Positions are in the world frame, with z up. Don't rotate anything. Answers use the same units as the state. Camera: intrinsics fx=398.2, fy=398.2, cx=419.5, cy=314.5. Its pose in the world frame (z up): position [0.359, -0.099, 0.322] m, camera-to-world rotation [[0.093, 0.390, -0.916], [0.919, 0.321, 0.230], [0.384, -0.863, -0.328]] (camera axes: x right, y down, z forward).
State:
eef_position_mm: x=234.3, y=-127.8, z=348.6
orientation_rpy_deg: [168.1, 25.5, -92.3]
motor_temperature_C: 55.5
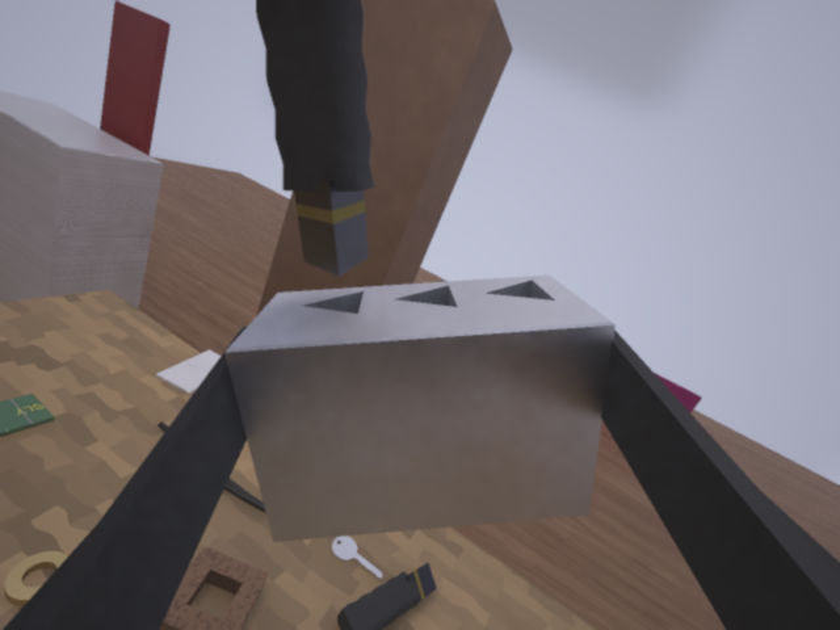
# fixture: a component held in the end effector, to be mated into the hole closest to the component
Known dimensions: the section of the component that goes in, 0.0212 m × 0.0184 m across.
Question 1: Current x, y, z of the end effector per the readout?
x=234.3, y=-127.8, z=348.6
